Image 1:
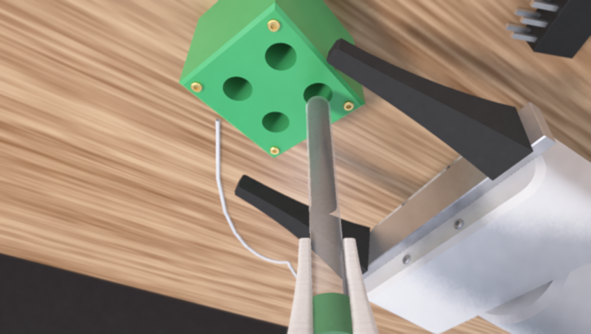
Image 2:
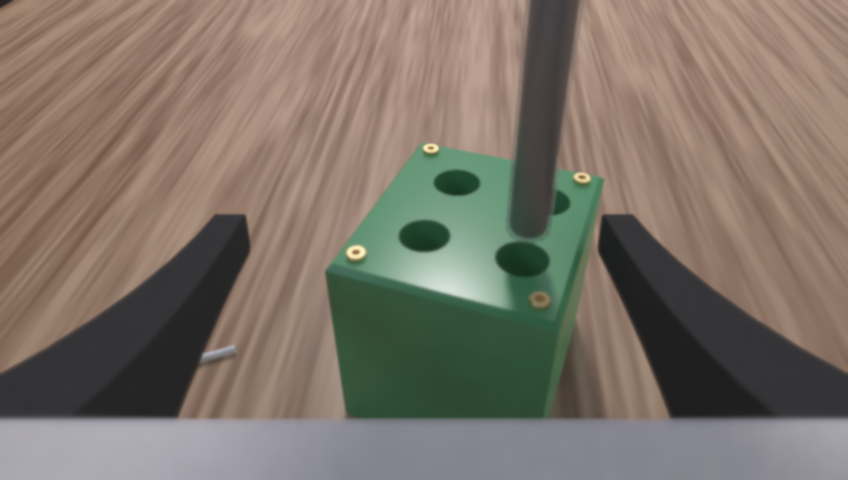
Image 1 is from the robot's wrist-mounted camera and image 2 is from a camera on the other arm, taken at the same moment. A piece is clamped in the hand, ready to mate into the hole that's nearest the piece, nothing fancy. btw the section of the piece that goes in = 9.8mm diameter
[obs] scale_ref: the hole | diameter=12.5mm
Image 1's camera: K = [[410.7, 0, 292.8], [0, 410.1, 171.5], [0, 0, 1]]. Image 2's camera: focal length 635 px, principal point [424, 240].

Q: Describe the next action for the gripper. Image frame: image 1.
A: It's lined up and straight, so push it straight in.
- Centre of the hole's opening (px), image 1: [318, 95]
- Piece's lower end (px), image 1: [317, 104]
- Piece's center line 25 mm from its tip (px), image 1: [320, 147]
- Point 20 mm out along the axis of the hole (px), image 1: [320, 126]
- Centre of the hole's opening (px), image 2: [522, 258]
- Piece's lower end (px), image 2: [527, 230]
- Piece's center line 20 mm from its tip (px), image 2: [536, 153]
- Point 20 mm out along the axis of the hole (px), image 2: [530, 186]
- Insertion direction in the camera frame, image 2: [0.01, 0.77, 0.64]
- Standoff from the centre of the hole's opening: 7.5 mm
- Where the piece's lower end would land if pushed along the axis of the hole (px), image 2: [524, 256]
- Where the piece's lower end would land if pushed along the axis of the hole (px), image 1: [317, 93]

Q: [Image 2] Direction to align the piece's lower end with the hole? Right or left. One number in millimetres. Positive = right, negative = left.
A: -0.4

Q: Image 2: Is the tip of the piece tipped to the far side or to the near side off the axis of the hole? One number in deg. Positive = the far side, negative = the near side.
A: 0
